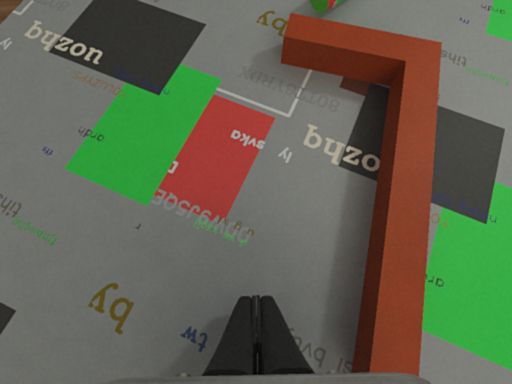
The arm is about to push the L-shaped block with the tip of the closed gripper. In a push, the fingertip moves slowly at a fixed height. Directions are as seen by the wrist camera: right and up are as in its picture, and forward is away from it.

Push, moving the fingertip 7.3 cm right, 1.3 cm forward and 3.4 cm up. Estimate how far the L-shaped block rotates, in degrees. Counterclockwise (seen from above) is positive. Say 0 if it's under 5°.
18
